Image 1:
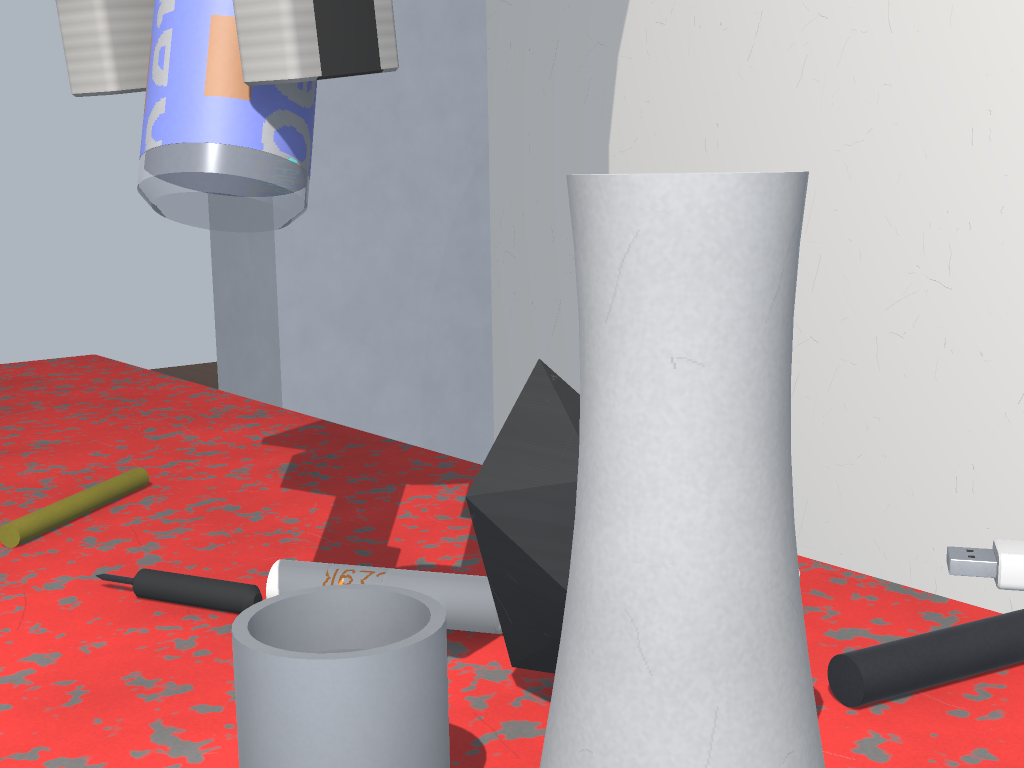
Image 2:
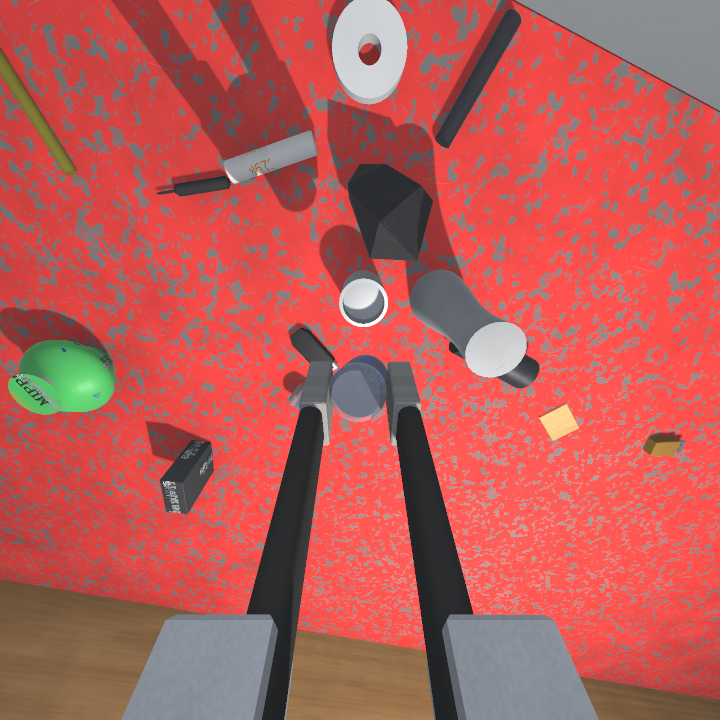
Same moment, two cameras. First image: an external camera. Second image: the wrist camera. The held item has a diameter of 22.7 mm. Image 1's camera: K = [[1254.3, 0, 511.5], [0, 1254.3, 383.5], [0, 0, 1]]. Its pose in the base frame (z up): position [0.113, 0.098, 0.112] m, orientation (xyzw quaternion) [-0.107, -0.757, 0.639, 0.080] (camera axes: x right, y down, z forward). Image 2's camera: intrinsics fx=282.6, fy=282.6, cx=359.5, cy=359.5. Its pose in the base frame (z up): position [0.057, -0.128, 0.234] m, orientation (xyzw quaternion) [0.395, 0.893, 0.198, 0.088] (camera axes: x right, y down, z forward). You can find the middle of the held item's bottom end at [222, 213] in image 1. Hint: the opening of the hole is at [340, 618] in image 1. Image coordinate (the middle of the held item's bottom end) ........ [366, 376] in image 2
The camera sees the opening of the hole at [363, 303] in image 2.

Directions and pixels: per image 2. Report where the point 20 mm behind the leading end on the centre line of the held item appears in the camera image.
[361, 384]
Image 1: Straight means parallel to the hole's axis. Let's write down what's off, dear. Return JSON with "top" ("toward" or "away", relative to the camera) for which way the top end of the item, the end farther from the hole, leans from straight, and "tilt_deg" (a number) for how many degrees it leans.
{"top": "away", "tilt_deg": 18}
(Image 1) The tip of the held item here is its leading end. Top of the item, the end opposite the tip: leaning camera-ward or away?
Away
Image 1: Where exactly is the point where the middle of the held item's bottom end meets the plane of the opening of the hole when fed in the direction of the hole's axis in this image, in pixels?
[246, 665]
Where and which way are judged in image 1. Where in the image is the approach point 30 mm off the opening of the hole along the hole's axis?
[332, 434]
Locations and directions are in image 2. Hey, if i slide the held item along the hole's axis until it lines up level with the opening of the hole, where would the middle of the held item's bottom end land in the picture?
[364, 333]
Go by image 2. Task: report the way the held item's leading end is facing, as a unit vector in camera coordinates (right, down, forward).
[0.12, -0.12, 0.98]
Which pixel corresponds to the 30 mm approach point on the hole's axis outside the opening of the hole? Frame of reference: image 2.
[364, 315]
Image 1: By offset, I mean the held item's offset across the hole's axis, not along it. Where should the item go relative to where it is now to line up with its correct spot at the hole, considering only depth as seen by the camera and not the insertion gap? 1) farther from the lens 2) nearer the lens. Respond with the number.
1
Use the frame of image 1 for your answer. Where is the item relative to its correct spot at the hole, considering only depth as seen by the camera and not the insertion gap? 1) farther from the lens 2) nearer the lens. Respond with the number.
2
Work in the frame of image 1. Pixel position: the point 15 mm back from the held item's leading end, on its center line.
[231, 108]
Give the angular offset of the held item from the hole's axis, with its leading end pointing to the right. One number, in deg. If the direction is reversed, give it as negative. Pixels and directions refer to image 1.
-7
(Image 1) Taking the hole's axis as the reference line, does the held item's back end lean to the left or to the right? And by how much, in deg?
7 degrees right
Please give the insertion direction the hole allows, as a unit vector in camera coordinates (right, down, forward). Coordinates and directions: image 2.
[0.00, -0.42, 0.91]
